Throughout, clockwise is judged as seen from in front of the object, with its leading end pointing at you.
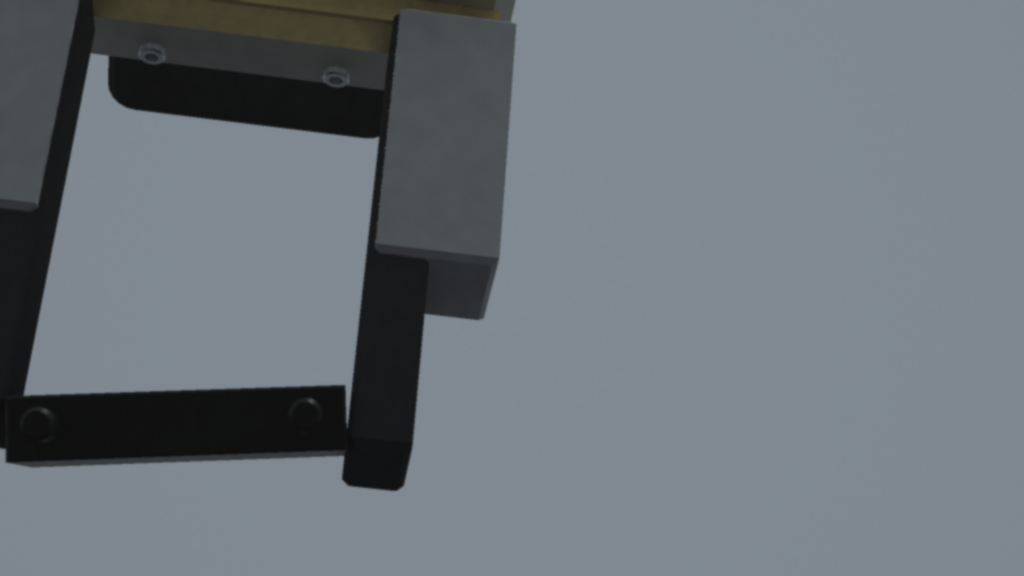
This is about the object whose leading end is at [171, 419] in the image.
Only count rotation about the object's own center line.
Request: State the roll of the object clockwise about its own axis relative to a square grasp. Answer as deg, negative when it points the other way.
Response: -8.4
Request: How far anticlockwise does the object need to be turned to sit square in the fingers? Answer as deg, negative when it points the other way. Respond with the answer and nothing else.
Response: -8.4
